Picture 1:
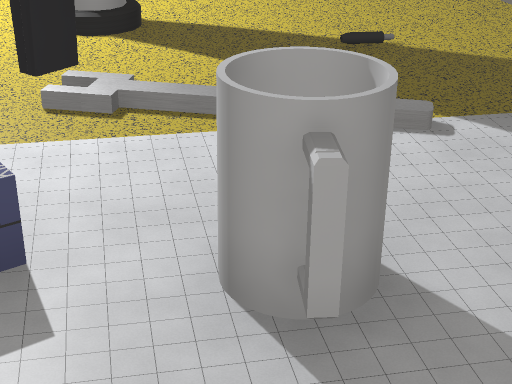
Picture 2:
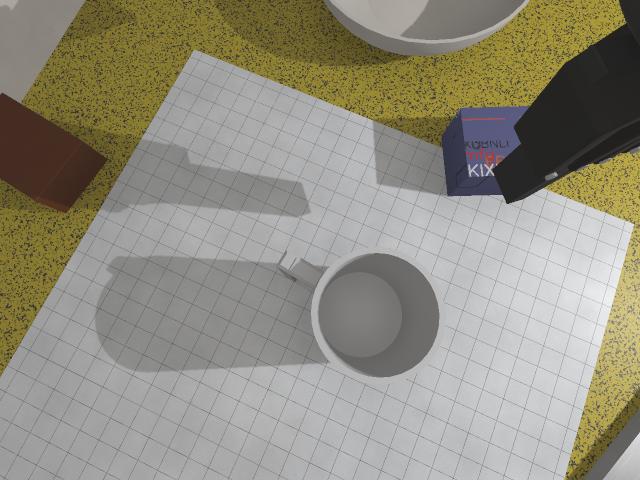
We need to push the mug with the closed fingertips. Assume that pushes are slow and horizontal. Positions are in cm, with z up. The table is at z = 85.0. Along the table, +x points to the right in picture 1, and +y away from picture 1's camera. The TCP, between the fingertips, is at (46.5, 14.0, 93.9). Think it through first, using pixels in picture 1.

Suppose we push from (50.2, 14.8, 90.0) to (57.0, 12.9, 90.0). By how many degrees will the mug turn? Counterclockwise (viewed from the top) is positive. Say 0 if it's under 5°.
Center of mass: (303, 197)
Path: (142, 145) to (290, 162)
Looking along the push, its line passes 1.6 cm left of the center of mass.
Pushing on the left turns it clockwise.
Answer: -26
